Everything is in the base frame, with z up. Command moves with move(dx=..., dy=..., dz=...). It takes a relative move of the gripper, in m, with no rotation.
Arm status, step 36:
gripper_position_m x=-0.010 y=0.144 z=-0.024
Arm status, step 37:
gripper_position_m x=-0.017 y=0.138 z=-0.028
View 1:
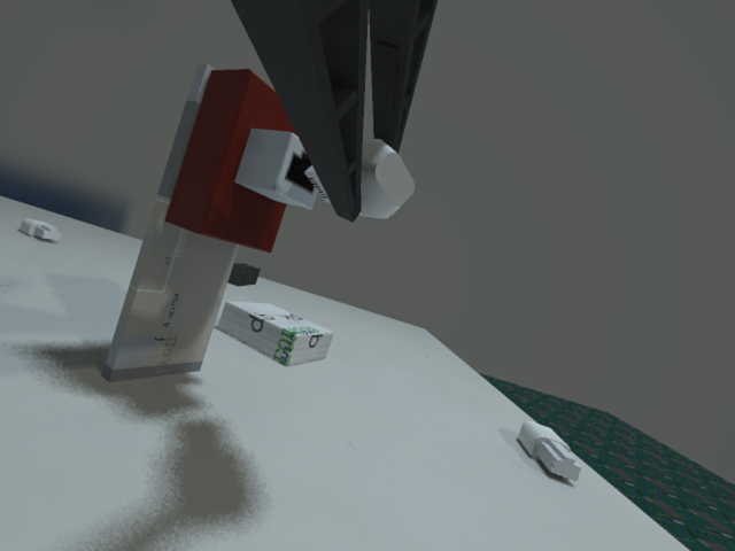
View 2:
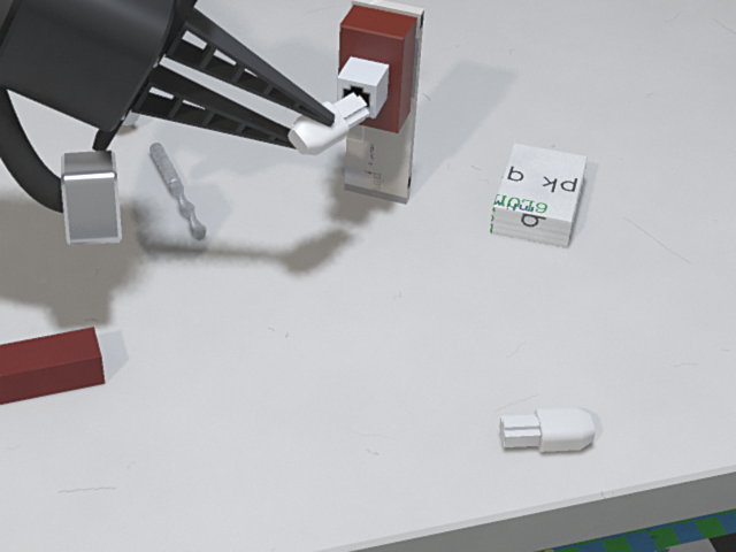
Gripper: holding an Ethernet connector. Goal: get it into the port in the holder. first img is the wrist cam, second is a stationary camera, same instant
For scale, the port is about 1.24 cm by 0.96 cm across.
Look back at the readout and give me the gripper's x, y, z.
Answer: x=-0.017 y=0.138 z=-0.028
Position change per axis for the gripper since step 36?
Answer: x=-0.007 y=-0.006 z=-0.004
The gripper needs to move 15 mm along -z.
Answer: move(dx=0.000, dy=0.000, dz=-0.015)
